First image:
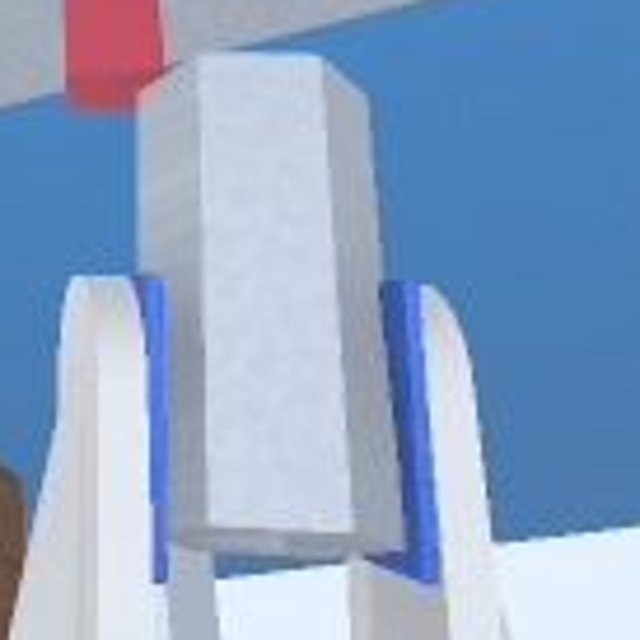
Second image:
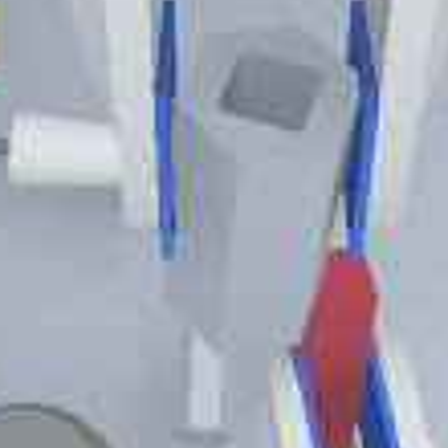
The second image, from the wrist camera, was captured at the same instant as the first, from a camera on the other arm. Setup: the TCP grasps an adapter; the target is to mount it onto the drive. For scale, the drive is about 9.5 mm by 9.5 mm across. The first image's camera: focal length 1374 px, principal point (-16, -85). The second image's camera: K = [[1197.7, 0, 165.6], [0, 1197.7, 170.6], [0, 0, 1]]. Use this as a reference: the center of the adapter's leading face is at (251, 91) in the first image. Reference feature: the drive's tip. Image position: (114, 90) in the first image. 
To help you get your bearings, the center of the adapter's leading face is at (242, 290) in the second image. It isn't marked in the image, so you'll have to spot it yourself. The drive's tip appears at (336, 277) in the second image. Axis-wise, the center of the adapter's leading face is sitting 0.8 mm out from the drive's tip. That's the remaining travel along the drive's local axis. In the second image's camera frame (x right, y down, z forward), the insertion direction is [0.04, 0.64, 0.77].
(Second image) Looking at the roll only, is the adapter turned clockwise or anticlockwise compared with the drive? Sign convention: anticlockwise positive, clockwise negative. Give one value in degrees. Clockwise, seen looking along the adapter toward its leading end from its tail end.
-29

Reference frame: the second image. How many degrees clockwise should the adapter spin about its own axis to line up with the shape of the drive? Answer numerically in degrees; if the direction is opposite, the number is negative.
-29

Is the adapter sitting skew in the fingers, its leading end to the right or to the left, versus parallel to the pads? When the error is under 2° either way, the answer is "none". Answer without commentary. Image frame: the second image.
left

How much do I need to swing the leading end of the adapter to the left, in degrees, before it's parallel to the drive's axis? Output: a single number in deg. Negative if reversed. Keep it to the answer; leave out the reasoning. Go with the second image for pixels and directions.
-4

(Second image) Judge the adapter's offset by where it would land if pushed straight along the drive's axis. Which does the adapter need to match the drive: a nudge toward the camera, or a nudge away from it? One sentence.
It needs a nudge away from the camera.

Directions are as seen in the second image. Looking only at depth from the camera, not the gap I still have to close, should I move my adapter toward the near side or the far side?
Toward the far side.

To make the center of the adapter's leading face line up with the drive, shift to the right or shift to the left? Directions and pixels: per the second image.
right
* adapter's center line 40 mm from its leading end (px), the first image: (269, 540)
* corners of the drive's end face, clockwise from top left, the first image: (65, 73), (165, 70), (161, 106), (67, 109)
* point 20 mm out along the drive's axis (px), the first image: (126, 295)
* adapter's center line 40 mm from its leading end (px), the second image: (271, 91)
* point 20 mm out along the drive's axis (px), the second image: (348, 186)
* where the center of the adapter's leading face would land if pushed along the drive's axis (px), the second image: (242, 294)
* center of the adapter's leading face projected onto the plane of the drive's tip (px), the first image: (250, 84)

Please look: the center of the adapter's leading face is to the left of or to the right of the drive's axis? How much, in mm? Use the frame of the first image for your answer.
right, 13 mm

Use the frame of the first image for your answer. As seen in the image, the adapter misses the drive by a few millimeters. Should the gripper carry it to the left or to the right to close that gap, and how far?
To the left, 13 mm
